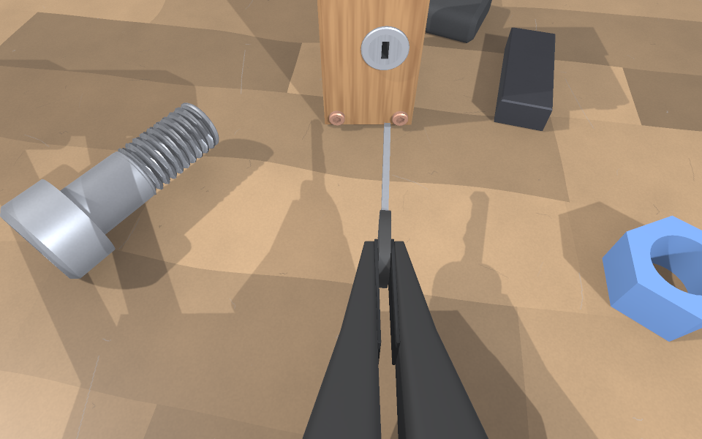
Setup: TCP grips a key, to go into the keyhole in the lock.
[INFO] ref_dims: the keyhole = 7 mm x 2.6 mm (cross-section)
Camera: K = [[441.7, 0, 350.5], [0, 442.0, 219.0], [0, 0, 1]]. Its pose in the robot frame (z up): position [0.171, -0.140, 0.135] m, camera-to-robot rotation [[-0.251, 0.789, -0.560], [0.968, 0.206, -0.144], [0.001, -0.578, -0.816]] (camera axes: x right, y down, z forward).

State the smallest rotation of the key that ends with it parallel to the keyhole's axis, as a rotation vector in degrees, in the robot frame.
[3, -12, 3]
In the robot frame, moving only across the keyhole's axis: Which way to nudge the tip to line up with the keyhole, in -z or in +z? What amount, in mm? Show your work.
Move right ≈ 0.9 mm, along [-0.25, 0.96, 0.12]
Move away from the camera ≈ 0.3 mm, along [-0.03, 0.12, -0.99]
z: 0.9 × 0.12 + 0.3 × -0.99 = -0.2 mm
Final answer: 0.2 mm -z
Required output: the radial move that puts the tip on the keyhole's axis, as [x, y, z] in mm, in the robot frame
[-0.2, 0.9, -0.2]
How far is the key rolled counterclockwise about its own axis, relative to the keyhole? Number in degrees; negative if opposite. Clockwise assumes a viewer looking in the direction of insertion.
+1
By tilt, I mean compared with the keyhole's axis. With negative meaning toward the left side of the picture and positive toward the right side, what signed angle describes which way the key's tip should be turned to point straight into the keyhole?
-4°
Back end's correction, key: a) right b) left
a
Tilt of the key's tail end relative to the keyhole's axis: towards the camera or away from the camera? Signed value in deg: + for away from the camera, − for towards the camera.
+12
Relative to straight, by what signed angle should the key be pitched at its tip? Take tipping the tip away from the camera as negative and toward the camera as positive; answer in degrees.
-12°
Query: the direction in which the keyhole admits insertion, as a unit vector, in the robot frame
[-0.97, -0.25, 0.00]
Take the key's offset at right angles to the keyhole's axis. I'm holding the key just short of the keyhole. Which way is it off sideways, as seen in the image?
Left.
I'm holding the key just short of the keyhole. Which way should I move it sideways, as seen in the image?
Right.
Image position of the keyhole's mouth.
x=385, y=50
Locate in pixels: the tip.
x=387, y=124
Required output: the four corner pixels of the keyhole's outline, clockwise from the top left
x=382, y=41, x=389, y=41, x=388, y=58, x=381, y=58
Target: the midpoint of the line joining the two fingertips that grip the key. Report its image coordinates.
x=382, y=254
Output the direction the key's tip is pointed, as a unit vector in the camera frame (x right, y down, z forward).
[0.06, -0.92, 0.39]
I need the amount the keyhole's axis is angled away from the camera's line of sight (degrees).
34
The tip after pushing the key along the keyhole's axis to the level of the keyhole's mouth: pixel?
x=382, y=49
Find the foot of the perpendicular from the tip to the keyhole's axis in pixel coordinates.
x=390, y=124
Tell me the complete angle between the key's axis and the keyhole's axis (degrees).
13
